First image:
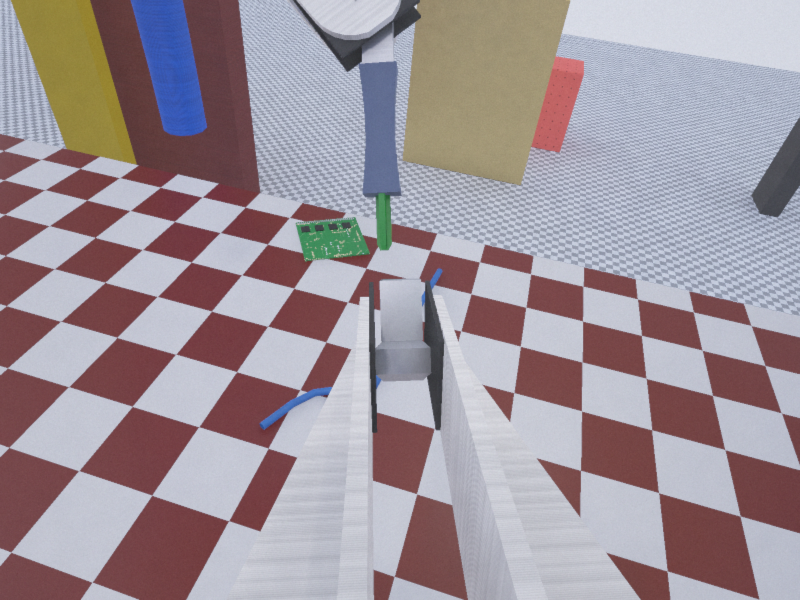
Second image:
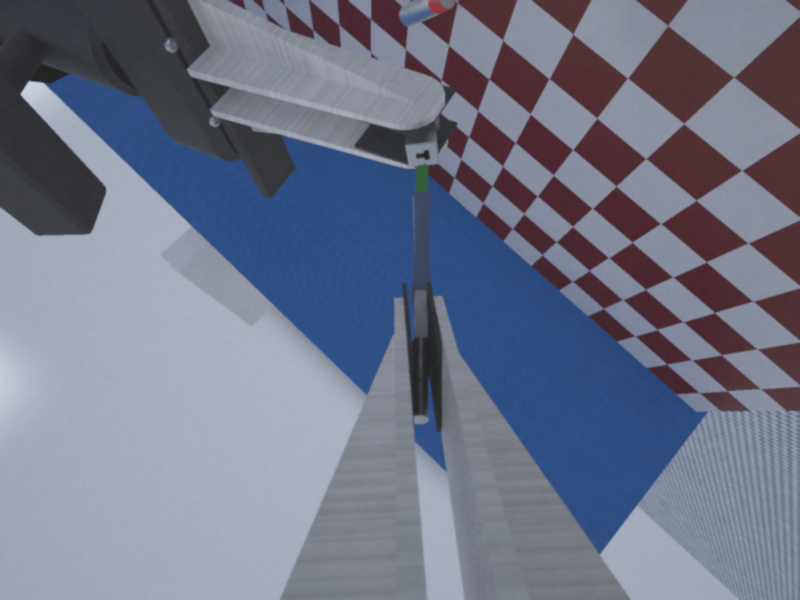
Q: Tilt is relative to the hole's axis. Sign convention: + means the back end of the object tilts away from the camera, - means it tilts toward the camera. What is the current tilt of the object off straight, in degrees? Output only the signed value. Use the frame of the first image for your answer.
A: -4

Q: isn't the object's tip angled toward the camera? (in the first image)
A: no

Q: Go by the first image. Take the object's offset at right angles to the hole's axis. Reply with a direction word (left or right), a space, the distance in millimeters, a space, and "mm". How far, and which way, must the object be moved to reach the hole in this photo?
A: right 3.6 mm
